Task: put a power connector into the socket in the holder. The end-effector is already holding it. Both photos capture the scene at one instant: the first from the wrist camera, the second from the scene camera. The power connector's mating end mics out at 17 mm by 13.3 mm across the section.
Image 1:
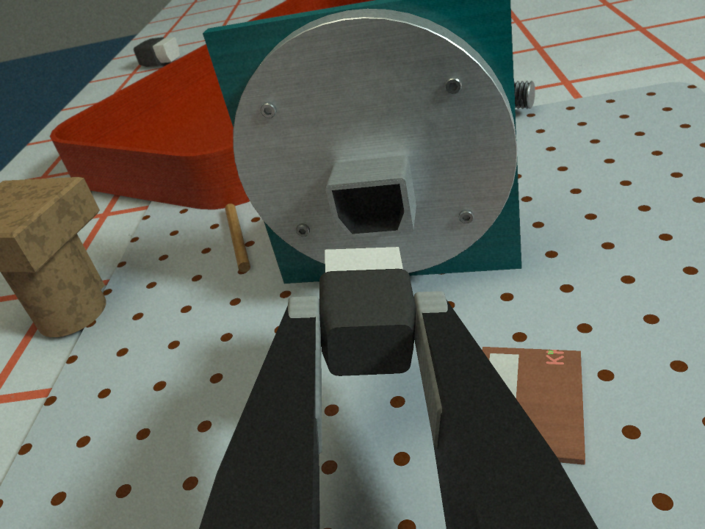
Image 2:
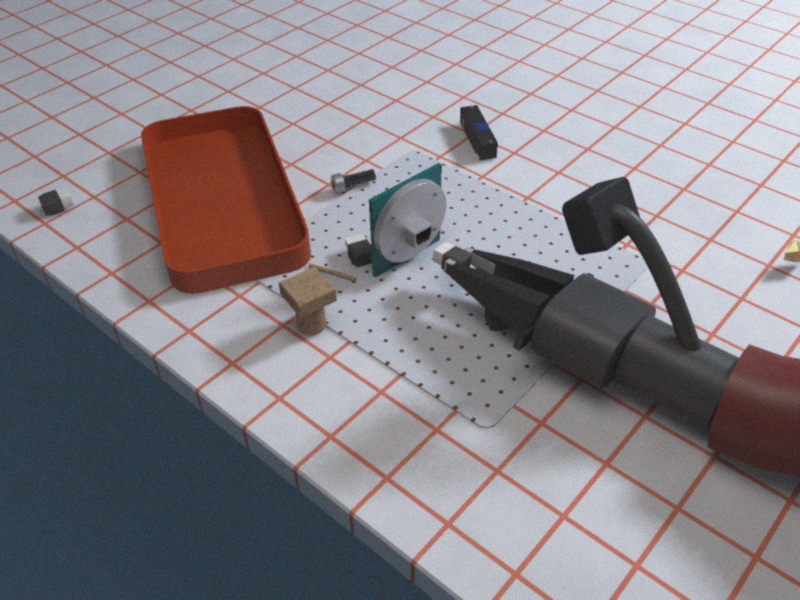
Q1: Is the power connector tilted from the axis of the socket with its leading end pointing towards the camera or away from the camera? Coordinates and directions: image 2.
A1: Towards

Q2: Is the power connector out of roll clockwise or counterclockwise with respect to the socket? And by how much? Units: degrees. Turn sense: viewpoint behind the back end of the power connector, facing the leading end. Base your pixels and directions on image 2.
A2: Clockwise, 10°

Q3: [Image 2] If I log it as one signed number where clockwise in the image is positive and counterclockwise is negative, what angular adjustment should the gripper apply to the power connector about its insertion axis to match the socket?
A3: -10°

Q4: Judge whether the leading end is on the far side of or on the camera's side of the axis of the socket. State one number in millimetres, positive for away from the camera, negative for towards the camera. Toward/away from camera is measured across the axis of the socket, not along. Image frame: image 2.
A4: 3.4

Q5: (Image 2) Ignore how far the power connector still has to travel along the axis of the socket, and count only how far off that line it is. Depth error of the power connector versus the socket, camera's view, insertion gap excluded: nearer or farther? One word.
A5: farther

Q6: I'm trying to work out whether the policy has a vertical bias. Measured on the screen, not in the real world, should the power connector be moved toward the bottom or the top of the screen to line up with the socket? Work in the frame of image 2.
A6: Top

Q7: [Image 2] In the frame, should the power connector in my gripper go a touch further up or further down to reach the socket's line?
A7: up

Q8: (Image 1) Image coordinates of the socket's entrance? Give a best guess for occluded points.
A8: (370, 210)

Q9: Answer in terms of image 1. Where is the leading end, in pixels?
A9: (361, 270)

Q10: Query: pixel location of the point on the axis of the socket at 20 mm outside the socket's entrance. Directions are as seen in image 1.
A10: (359, 256)

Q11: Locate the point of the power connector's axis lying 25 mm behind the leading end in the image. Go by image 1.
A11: (369, 344)

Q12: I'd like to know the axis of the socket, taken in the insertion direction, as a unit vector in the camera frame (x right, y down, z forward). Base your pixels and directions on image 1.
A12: [0.14, -0.60, 0.79]

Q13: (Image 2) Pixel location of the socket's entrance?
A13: (423, 236)

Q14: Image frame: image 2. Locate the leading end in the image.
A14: (438, 252)

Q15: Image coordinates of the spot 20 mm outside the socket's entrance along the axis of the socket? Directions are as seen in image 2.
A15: (439, 248)

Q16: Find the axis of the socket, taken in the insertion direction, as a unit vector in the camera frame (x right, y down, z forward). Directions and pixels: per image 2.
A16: [-0.65, -0.52, 0.55]

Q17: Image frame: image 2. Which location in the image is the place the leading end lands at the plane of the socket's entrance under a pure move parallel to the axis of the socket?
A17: (423, 241)

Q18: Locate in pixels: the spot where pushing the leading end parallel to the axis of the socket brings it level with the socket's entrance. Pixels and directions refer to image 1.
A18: (371, 225)

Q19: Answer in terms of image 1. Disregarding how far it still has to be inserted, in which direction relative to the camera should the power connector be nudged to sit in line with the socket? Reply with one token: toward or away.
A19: toward

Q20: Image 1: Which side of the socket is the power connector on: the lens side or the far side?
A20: the far side
